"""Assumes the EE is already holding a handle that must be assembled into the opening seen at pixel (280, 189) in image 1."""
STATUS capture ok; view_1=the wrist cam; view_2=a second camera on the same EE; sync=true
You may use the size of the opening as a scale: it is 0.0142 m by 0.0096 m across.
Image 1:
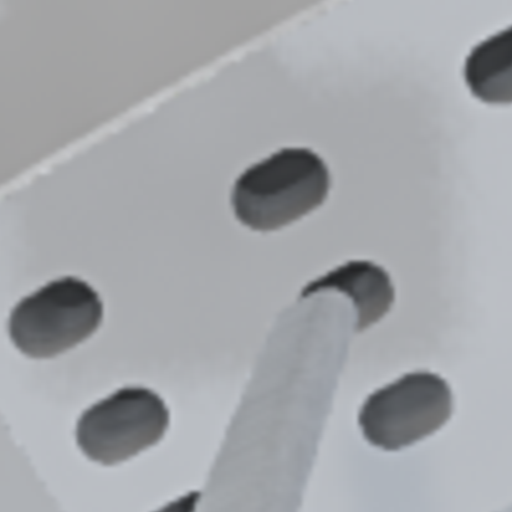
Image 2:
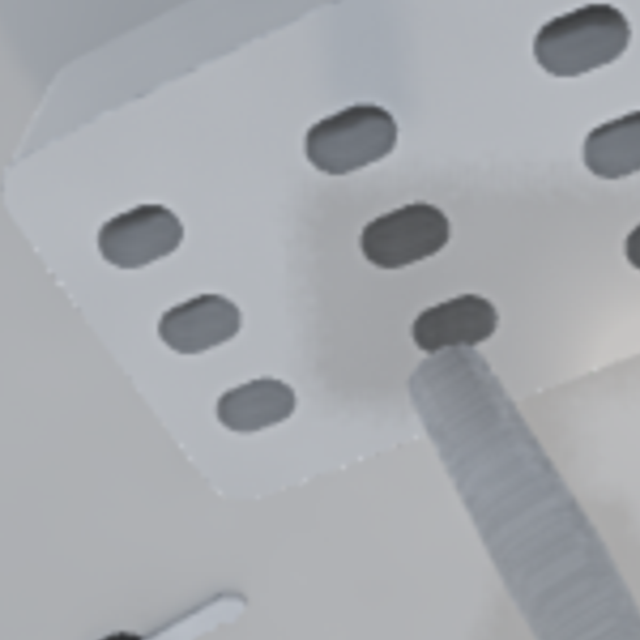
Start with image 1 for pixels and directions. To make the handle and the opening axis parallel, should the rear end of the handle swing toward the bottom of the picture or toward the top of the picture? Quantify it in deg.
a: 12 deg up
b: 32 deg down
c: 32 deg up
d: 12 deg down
a
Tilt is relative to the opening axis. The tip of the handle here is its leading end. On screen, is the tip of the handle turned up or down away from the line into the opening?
up
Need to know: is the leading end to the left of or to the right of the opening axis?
Right
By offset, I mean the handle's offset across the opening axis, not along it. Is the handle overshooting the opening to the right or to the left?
right
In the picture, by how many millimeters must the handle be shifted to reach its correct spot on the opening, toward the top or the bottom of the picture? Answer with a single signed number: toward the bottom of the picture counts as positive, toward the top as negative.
-11 mm
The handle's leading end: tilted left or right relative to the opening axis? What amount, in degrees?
Right, 10 deg
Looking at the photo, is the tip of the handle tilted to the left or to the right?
To the right.
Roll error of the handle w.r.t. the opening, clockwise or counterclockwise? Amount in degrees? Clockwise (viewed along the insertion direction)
Counterclockwise, 3 deg
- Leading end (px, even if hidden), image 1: x=318, y=309
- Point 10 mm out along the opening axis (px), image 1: x=281, y=200
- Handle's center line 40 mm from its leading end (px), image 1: x=260, y=472
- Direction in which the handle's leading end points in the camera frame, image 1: [0.18, -0.58, 0.80]
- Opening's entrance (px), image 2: x=454, y=325
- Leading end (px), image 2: x=438, y=364
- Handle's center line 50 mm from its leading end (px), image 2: x=547, y=553
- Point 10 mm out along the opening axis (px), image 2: x=457, y=362
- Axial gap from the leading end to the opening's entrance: 27 mm
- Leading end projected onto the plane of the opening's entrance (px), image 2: x=433, y=264
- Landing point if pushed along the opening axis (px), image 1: x=311, y=268
